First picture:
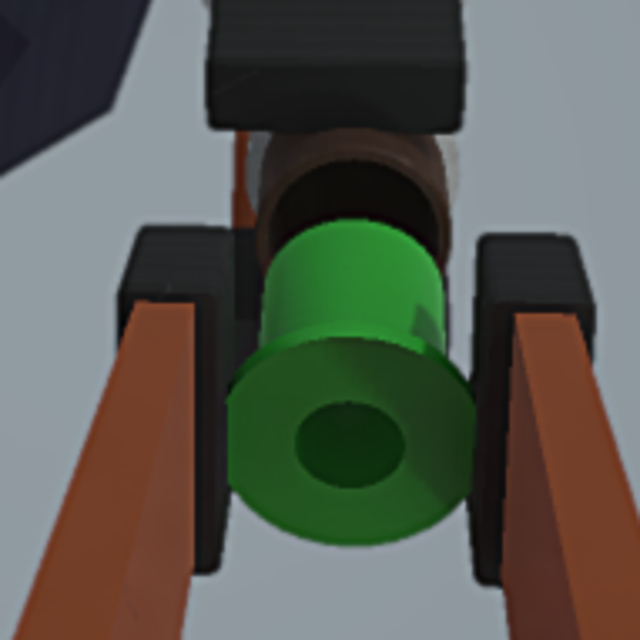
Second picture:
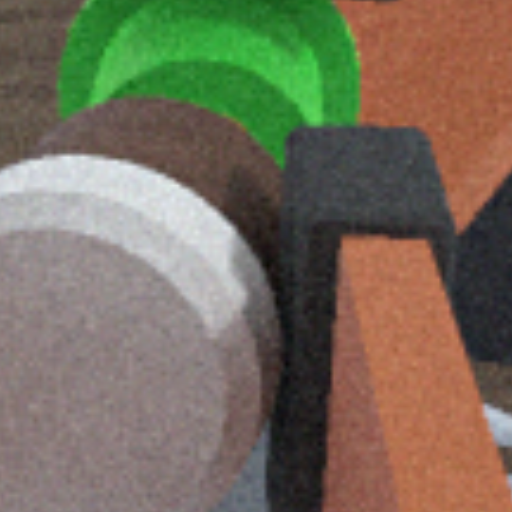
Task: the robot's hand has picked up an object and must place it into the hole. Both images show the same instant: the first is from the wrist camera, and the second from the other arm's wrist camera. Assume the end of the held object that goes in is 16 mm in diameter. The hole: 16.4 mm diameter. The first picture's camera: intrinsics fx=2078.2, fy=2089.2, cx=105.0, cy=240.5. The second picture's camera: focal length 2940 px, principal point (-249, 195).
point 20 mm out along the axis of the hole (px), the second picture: (220, 141)
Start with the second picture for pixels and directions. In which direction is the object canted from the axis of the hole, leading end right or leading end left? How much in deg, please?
right, 9.7 deg
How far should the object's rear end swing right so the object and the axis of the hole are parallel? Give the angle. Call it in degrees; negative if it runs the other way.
9.7
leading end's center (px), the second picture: (198, 175)
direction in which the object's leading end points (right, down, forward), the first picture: [0.11, -0.54, 0.83]
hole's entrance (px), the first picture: (353, 239)
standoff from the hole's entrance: 12.9 mm
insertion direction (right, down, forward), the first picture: [0.10, -0.39, 0.91]
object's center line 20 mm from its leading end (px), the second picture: (208, 89)
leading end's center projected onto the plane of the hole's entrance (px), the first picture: (352, 239)
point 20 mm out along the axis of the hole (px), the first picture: (354, 330)
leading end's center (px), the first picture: (353, 296)
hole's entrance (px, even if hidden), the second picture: (155, 238)
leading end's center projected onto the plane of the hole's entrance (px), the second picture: (155, 239)
